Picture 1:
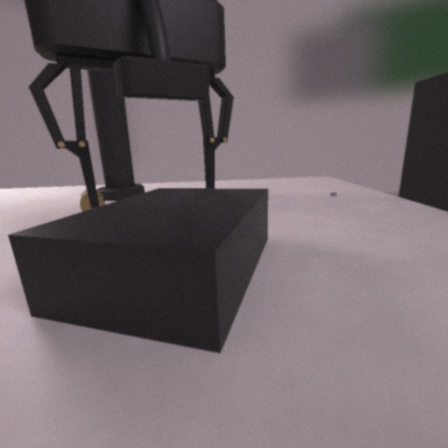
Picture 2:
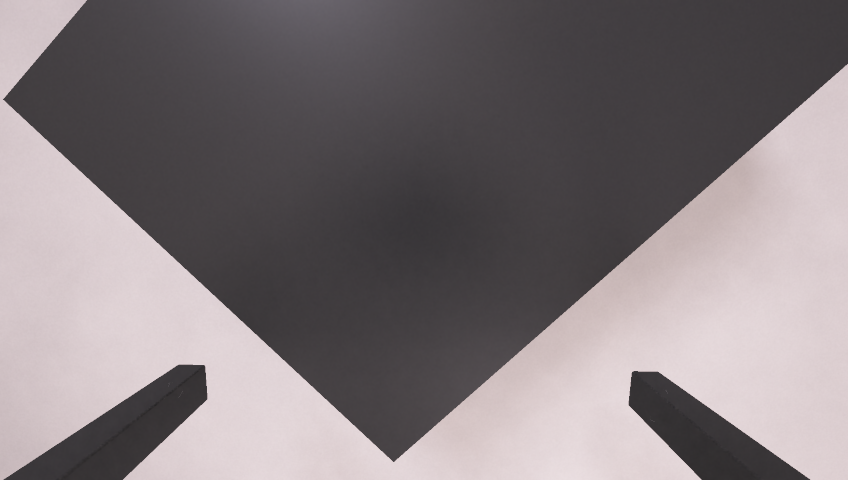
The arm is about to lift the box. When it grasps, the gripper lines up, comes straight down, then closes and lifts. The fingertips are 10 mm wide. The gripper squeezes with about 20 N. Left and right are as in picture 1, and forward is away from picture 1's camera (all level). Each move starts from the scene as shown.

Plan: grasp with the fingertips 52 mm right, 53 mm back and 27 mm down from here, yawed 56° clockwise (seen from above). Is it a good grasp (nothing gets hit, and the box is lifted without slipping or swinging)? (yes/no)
no

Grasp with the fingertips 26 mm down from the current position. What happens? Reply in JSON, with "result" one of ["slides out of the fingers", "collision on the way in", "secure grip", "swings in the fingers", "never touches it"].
{"result": "slides out of the fingers"}
